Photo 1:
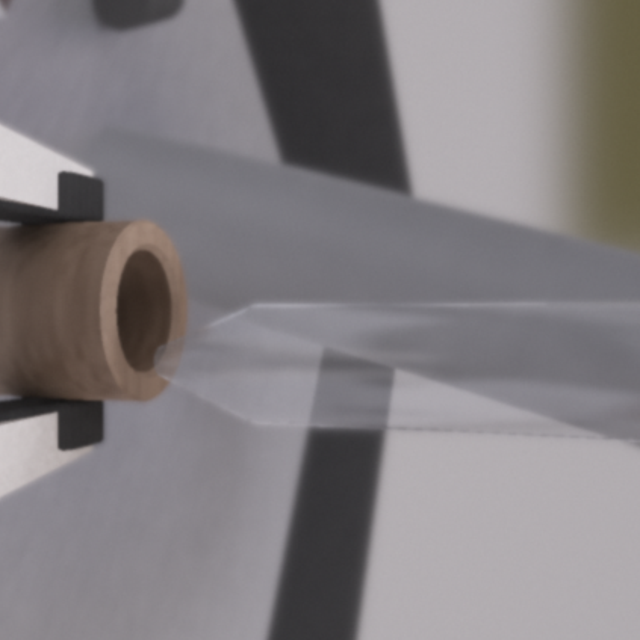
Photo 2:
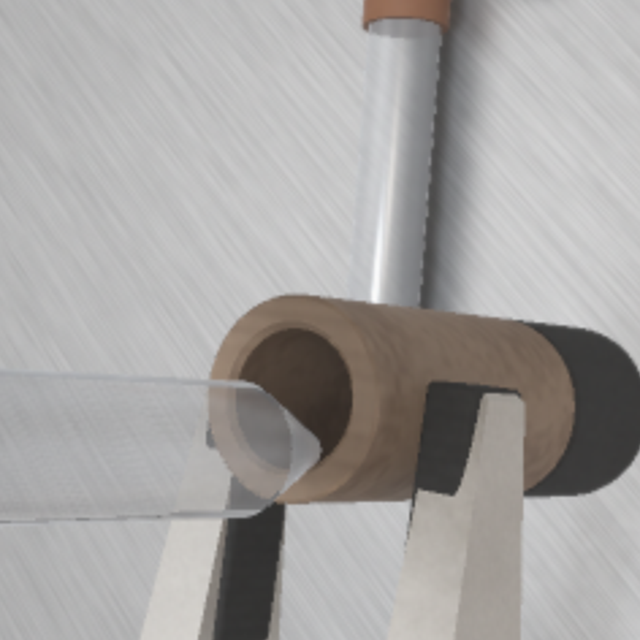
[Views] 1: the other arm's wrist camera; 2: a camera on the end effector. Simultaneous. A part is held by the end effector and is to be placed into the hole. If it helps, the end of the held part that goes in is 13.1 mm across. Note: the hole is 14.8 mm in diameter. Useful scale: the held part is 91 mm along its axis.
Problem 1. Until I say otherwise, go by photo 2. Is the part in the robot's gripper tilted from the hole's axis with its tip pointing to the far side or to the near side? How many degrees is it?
0°
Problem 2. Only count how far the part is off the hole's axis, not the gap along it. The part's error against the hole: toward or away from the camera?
Toward
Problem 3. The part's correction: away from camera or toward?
Away from the camera.
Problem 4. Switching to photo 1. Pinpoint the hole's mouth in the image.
(149, 310)
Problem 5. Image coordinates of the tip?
(160, 361)
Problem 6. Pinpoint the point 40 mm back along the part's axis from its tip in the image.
(525, 369)
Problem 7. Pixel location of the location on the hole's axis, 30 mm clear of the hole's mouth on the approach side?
(397, 310)
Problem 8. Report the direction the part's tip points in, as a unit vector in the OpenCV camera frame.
[-0.92, 0.00, 0.39]
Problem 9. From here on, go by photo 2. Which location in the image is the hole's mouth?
(288, 398)
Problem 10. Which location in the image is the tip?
(307, 450)
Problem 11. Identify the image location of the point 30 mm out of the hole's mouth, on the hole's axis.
(95, 389)
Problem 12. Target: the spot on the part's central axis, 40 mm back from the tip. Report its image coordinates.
(30, 447)
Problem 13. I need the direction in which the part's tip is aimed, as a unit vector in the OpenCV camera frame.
[0.69, 0.03, 0.72]
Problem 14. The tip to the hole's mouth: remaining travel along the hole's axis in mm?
3.7 mm
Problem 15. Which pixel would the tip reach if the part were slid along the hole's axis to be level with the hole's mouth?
(328, 450)
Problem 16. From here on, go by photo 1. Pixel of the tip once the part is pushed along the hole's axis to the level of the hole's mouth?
(131, 360)
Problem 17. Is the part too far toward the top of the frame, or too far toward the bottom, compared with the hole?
Too far toward the bottom
